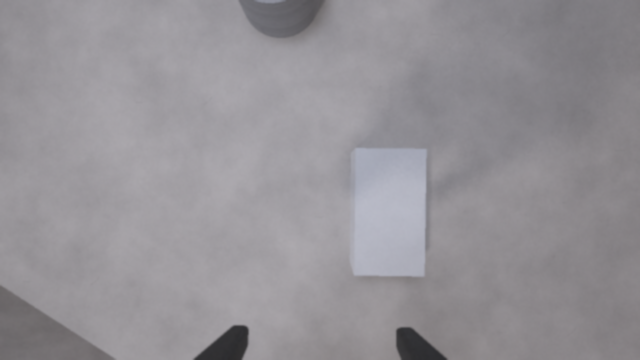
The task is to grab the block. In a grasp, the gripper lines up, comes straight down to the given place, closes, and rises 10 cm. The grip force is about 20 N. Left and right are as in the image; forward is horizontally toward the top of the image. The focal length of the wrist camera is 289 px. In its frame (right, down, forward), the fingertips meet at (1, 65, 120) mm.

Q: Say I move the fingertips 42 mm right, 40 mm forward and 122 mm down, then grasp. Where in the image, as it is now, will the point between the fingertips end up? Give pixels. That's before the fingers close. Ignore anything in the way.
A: (373, 208)

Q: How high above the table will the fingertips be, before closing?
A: 19 mm

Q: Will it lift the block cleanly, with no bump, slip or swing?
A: No

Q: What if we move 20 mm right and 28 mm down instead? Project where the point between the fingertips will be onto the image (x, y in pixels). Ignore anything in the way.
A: (360, 307)

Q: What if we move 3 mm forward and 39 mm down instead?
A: (322, 291)

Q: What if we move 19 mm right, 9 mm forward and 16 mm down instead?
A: (363, 299)

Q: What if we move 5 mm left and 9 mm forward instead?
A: (310, 314)

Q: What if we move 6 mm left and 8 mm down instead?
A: (308, 326)

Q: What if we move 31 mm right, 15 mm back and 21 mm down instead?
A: (385, 344)
